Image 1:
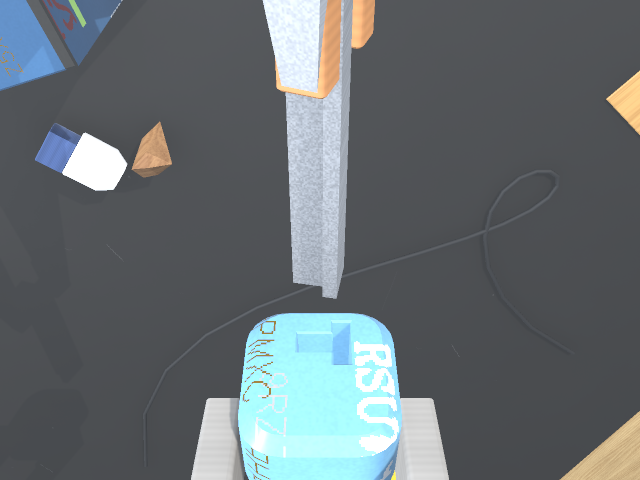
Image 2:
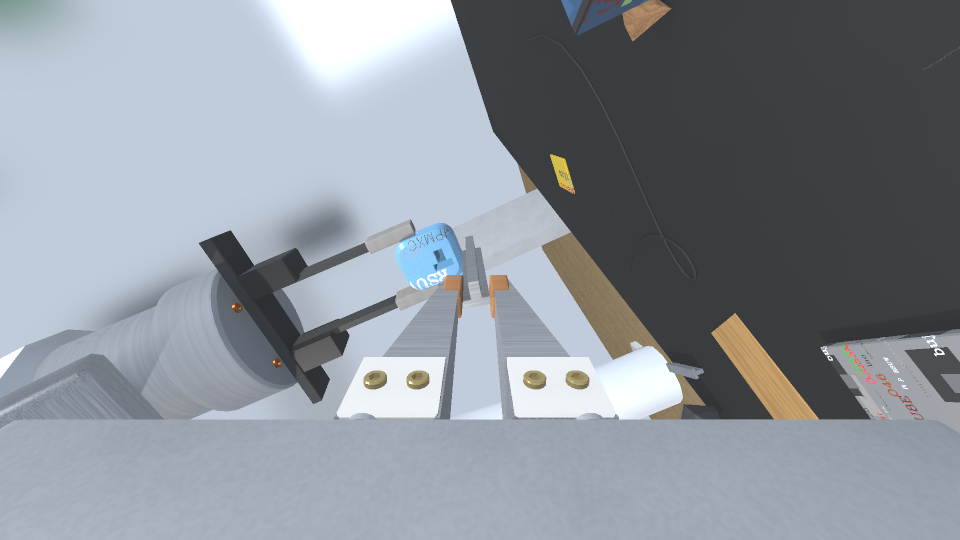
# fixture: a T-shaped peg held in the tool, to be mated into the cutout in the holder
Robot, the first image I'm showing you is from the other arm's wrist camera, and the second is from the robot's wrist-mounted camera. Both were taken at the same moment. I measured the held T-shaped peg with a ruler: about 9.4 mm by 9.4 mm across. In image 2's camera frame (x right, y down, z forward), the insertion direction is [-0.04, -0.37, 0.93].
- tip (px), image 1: (317, 279)
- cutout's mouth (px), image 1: (324, 341)
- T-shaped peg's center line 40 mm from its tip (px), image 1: (316, 103)
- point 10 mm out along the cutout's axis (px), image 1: (324, 304)
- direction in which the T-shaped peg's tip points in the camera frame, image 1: [0.00, 0.76, 0.65]
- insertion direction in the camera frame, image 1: [0.00, 0.76, 0.65]
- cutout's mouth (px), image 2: (441, 259)
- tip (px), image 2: (470, 245)
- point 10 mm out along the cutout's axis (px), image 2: (440, 265)
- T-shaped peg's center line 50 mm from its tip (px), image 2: (474, 282)
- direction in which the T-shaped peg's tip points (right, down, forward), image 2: [-0.04, -0.37, 0.93]
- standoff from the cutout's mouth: 0.1 mm
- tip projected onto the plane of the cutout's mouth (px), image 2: (470, 245)
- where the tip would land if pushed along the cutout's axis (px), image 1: (317, 279)
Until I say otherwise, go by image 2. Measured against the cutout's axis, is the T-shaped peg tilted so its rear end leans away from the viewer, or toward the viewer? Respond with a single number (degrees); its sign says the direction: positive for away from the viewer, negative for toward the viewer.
0
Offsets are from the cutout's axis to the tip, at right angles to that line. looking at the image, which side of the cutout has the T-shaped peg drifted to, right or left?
right
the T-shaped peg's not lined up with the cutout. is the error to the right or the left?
to the right
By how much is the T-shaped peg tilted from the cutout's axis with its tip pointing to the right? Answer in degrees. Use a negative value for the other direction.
0
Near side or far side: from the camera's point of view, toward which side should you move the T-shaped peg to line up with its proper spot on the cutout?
Far side
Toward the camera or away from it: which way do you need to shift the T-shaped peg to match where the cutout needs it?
Away
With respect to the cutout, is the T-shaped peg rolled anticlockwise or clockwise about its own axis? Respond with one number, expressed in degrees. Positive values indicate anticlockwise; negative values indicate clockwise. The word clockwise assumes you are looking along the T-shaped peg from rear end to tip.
-11
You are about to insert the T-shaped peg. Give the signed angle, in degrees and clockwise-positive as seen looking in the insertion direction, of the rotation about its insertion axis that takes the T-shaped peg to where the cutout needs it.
-11°
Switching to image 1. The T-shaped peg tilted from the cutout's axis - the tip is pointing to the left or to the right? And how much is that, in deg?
0 deg
